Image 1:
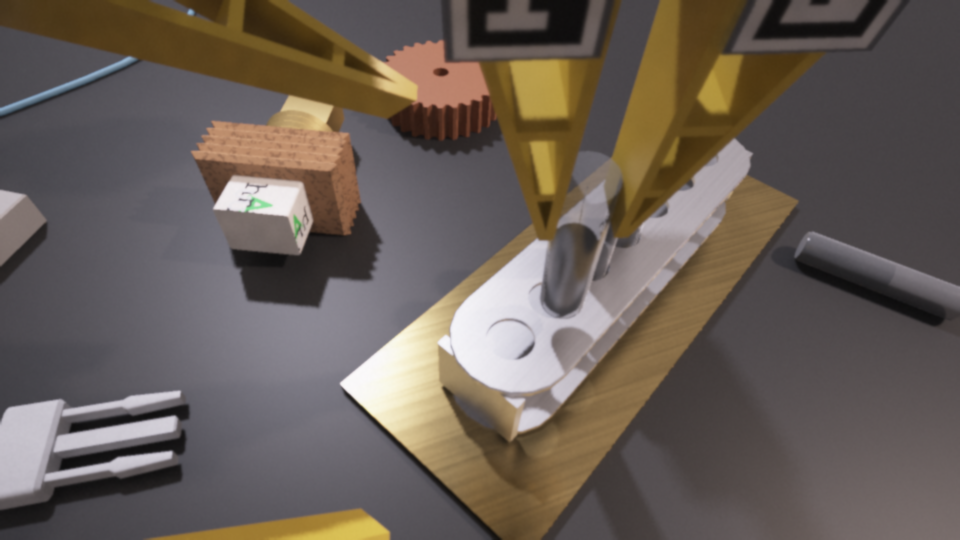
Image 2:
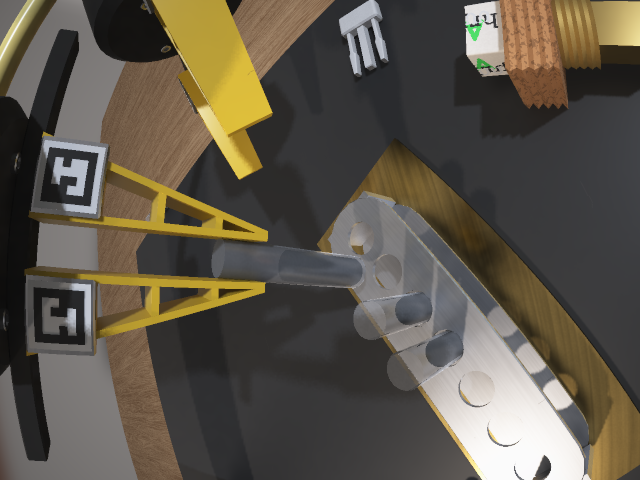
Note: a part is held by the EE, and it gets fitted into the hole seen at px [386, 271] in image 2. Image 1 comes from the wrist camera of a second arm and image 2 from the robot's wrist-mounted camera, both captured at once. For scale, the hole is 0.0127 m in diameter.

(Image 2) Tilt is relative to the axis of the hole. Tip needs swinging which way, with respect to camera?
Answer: Away from the camera.
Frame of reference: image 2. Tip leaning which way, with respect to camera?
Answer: Toward the camera.
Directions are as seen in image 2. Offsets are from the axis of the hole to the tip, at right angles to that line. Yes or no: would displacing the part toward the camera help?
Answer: Yes
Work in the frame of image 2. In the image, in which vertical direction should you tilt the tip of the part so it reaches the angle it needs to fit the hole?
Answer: Up
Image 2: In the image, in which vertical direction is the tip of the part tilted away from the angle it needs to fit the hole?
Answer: Down
